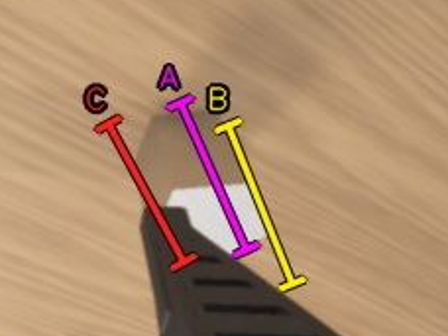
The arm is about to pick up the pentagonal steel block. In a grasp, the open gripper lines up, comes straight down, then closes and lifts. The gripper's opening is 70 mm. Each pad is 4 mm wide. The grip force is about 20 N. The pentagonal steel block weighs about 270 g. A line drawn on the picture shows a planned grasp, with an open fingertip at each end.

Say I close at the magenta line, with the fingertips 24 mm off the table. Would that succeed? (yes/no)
yes
